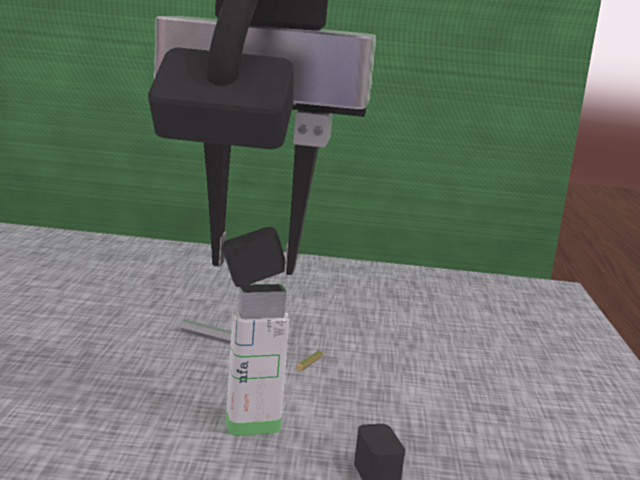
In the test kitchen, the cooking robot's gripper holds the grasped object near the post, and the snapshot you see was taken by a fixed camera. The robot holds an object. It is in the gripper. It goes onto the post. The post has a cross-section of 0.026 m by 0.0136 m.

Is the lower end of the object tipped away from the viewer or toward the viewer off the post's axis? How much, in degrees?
away, 2 degrees
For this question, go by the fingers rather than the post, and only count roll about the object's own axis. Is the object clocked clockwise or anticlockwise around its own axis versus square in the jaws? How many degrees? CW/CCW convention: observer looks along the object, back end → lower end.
anticlockwise, 23 degrees
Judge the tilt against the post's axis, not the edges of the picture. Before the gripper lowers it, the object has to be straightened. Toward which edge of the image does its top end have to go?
Right
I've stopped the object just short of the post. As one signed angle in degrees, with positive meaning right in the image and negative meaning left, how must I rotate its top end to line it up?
20°
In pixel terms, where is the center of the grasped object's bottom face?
(260, 274)
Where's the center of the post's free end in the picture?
(262, 288)
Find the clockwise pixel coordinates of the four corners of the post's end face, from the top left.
(238, 284), (281, 283), (287, 291), (243, 292)
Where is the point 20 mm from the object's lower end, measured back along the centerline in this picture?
(250, 243)
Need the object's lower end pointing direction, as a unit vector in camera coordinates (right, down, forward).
[0.26, 0.91, 0.32]
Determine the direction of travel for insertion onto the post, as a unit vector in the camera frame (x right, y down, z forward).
[-0.09, 0.96, 0.28]
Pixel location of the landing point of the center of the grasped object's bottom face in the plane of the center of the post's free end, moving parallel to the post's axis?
(259, 287)
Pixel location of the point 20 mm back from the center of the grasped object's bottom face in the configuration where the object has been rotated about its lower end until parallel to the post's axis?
(262, 241)
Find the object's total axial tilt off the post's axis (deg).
20 degrees
